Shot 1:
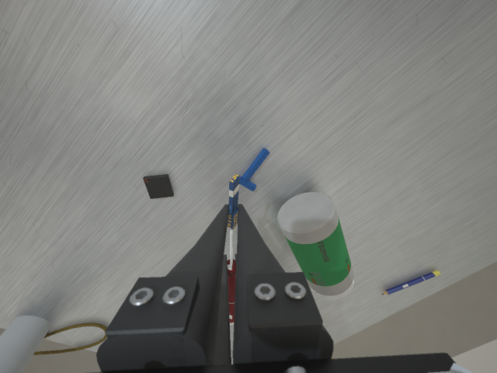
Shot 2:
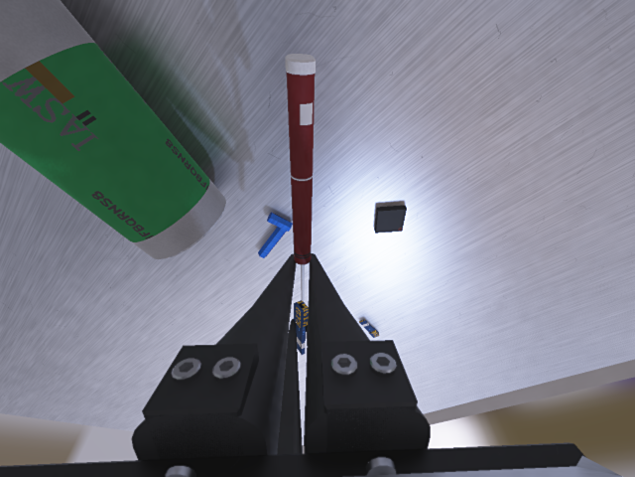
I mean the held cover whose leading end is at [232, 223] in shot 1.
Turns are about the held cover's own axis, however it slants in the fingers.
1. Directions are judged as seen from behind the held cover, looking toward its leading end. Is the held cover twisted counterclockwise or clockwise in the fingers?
clockwise
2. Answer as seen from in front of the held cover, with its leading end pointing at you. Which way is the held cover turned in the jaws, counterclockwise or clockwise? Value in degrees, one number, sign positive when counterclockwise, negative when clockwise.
27
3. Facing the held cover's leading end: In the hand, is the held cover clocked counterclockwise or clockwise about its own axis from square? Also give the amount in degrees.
27° counterclockwise
